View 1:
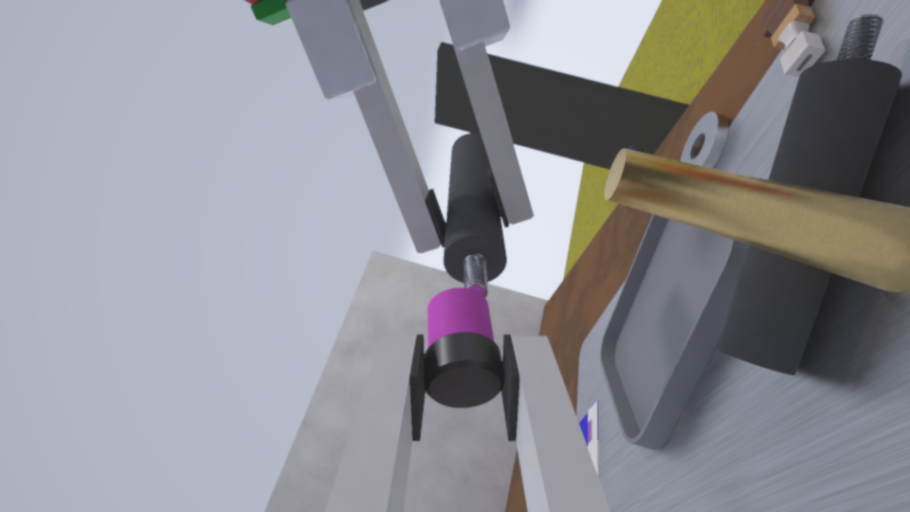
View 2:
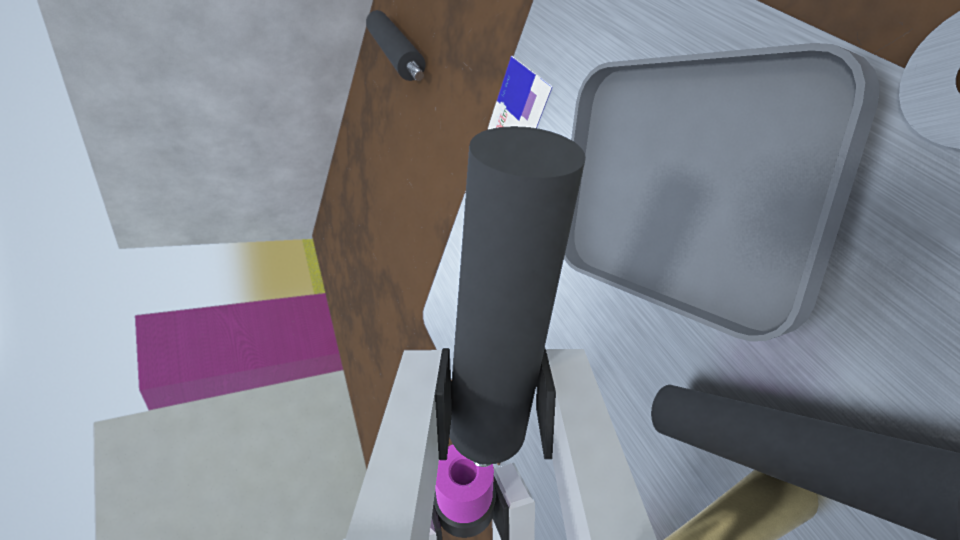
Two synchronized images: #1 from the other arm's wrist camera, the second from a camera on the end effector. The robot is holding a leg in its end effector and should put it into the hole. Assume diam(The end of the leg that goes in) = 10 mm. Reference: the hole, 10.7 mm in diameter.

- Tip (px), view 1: [476, 293]
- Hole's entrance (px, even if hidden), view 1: [458, 309]
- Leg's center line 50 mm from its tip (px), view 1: [473, 223]
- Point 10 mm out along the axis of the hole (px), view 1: [456, 291]
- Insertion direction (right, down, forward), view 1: [0.07, 0.65, -0.76]
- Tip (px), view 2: [483, 455]
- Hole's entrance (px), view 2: [463, 470]
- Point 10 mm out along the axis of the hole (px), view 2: [463, 458]
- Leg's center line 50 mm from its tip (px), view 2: [494, 376]
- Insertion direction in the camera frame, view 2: [-0.01, 0.74, 0.67]
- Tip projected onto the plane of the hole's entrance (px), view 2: [482, 465]
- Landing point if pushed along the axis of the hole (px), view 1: [478, 308]
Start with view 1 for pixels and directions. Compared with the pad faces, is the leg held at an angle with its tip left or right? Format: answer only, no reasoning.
Left
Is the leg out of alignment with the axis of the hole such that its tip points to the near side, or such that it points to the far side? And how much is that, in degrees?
Near side, 1°
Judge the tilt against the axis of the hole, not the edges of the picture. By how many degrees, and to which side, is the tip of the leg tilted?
4° to the left
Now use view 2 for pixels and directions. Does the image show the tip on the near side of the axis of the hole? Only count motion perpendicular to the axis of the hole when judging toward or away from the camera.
No
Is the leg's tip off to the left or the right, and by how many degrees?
The left, 4°
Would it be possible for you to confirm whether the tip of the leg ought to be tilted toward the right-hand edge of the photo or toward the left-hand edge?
It ought to be tilted toward the right-hand edge.
